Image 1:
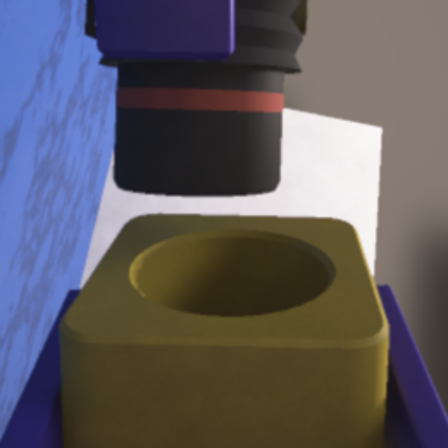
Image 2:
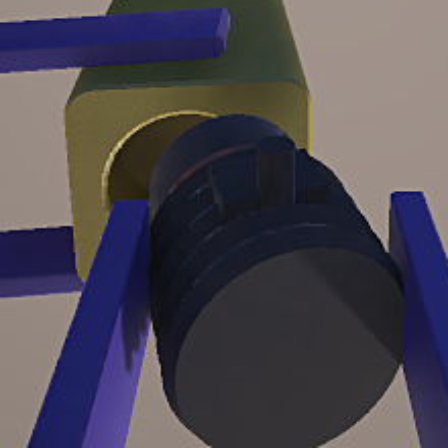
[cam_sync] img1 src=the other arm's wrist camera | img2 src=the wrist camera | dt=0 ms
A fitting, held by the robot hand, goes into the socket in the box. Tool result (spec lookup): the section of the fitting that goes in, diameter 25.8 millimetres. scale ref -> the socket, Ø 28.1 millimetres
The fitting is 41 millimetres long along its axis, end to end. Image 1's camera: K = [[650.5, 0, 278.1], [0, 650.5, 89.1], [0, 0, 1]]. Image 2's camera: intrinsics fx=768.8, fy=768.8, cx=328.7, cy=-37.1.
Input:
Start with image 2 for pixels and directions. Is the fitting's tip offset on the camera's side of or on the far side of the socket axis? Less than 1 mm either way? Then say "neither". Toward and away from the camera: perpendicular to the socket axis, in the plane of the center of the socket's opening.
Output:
camera's side
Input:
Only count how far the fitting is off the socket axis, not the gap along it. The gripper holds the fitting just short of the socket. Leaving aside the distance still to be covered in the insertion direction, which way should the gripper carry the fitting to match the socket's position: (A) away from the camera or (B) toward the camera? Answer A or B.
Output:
A
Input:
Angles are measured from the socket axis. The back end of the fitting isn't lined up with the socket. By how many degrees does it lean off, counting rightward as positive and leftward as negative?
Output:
+10.9°
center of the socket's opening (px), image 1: (233, 266)
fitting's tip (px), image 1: (197, 187)
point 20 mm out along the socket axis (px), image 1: (235, 133)
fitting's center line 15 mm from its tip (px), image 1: (201, 90)
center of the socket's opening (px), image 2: (186, 187)
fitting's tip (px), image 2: (226, 182)
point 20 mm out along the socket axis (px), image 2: (182, 254)
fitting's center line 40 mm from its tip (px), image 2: (294, 348)
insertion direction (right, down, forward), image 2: [-0.14, -0.24, 0.96]
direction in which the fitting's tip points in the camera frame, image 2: [-0.33, -0.24, 0.91]
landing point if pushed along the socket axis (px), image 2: (225, 154)
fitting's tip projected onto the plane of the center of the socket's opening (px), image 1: (197, 246)
